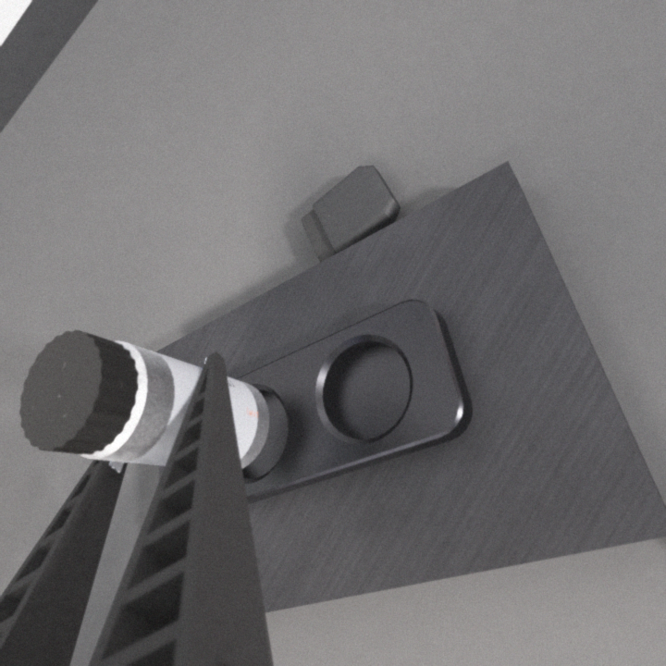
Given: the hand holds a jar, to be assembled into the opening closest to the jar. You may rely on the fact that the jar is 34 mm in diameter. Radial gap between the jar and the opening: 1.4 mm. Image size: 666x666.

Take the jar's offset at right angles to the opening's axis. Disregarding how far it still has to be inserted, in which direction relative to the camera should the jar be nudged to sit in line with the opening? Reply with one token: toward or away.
away
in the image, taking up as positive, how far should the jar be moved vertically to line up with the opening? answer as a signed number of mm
-1.3 mm
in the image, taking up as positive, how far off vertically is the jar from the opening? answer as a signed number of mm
+1.3 mm
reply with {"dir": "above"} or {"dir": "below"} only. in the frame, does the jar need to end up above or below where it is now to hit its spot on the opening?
{"dir": "below"}
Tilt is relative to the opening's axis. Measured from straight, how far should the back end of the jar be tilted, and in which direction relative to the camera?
5°, away from the camera
